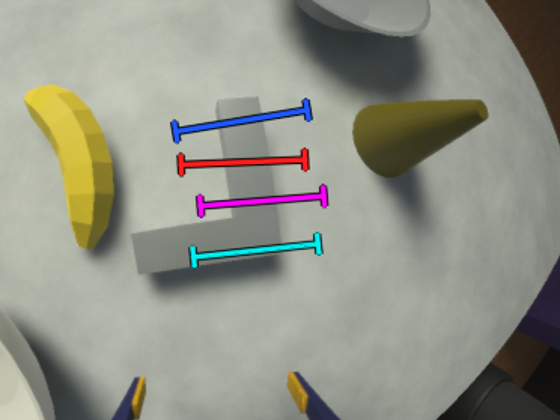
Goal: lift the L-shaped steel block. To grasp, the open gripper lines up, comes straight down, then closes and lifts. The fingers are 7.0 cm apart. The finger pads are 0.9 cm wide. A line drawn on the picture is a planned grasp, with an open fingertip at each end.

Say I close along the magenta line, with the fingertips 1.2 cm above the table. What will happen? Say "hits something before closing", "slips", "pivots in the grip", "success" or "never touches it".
success
